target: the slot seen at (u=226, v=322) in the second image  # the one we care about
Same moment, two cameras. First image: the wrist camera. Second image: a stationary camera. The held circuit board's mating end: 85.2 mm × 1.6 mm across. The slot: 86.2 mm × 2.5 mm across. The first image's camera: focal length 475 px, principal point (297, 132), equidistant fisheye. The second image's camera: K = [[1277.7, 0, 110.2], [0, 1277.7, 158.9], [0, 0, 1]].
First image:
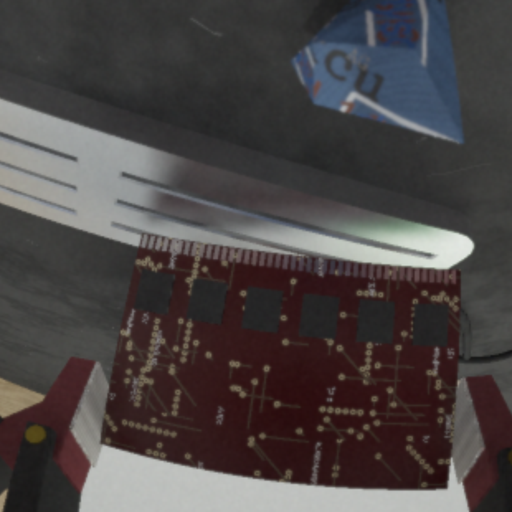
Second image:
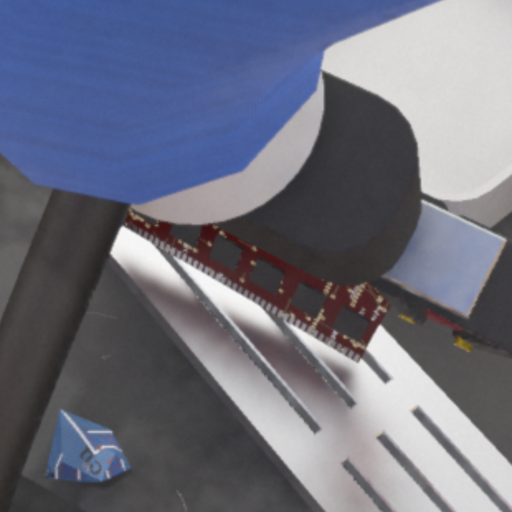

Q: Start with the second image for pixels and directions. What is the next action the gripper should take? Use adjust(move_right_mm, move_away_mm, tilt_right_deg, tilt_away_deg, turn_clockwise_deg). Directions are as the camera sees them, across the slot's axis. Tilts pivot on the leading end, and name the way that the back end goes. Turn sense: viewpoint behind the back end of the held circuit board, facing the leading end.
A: adjust(-1.0, -9.0, -6, -7, 22)
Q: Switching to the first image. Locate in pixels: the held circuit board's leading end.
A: (299, 256)
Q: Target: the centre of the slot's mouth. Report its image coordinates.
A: (293, 224)
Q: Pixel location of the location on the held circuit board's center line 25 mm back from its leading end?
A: (287, 352)
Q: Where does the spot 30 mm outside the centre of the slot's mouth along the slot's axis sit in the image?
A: (284, 342)
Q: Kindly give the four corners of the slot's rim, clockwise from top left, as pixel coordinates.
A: (126, 174), (433, 254), (428, 258), (125, 179)
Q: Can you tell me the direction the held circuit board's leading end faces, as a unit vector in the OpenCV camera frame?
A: [0.12, -0.86, 0.50]
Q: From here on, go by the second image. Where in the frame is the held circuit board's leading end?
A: (235, 290)
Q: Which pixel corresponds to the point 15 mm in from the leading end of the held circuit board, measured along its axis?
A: (247, 261)
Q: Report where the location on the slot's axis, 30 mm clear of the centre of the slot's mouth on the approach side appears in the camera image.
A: (235, 272)
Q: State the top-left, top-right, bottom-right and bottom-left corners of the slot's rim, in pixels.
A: (141, 230), (147, 226), (319, 424), (312, 429)
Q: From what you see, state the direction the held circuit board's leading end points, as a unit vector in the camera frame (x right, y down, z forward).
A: [-0.16, 0.66, 0.73]
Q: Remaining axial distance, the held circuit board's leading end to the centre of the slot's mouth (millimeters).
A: 4.6 mm
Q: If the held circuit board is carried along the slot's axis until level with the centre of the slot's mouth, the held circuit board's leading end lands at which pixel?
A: (234, 298)
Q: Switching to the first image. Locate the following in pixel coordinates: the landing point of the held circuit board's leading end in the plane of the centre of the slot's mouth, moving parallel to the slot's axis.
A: (300, 240)
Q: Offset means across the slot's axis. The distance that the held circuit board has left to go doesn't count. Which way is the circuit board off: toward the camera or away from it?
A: Away from the camera, 8.9 mm.
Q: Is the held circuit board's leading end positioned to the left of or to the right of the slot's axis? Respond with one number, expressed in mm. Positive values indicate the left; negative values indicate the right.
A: -2.1
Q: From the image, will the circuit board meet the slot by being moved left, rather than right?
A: Yes
